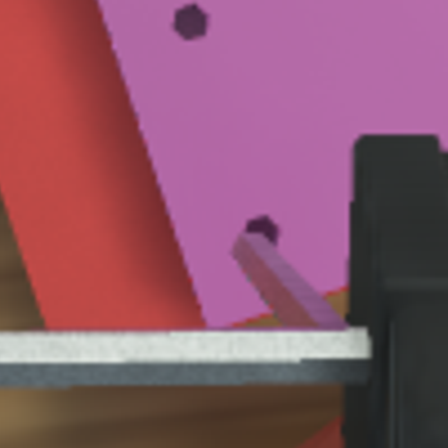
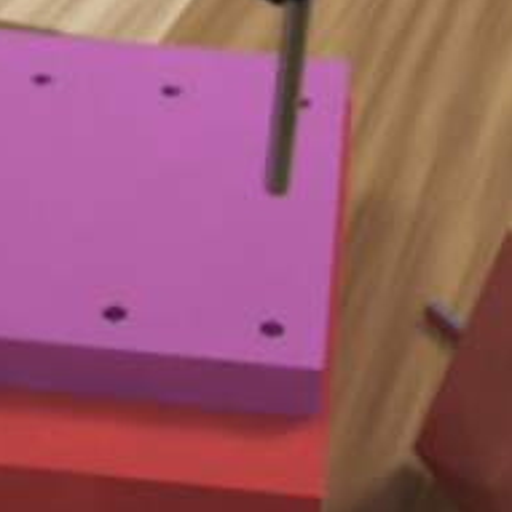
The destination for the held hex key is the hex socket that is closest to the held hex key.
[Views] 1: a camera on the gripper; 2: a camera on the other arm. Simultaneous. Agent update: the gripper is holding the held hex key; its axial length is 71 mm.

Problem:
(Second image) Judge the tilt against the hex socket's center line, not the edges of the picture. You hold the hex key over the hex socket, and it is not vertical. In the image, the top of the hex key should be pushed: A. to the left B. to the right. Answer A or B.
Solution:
A
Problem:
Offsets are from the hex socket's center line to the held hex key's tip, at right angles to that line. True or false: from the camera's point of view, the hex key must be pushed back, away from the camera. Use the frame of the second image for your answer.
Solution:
True
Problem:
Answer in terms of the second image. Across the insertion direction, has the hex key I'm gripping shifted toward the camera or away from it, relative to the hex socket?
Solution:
It has shifted toward the camera.
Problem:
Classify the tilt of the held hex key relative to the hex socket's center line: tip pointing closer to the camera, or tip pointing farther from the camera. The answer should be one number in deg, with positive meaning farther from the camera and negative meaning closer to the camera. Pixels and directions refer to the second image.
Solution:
0
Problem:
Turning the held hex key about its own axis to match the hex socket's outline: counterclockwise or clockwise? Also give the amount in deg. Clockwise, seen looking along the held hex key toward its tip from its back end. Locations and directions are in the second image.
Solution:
Unclear from this view: somewhere between 2° counterclockwise and 31° counterclockwise. I'd look again from closer, or from another side.
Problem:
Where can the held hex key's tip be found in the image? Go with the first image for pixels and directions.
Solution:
(250, 250)
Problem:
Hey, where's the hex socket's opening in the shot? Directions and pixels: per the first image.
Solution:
(261, 234)
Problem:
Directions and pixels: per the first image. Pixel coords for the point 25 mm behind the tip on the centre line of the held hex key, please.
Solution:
(274, 279)
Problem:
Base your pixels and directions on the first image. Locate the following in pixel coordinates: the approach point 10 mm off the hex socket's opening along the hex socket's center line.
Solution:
(268, 239)
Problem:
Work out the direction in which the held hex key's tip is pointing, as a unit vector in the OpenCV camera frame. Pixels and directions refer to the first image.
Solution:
[0.00, -0.10, 0.99]
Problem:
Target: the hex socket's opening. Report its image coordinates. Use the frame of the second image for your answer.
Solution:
(271, 328)
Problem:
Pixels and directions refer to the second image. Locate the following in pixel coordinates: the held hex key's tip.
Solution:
(276, 190)
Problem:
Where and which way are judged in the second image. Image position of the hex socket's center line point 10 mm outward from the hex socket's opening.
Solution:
(275, 273)
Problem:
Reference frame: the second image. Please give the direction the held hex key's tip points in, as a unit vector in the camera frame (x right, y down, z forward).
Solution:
[-0.09, 0.91, 0.41]
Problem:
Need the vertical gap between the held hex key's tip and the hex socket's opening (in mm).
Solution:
26
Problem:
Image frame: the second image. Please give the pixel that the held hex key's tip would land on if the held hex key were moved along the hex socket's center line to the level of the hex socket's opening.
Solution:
(265, 339)
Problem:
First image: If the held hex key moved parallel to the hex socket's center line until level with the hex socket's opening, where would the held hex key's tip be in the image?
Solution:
(233, 236)
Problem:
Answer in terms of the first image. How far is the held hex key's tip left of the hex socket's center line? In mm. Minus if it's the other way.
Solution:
+3
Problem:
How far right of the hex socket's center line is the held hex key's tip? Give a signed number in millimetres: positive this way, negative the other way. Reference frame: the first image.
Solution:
-3
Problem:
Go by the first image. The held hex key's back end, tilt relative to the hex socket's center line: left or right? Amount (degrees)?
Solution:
1° right
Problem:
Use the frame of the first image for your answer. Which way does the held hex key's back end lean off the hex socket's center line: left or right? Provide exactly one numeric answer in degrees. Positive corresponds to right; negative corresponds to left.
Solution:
+1
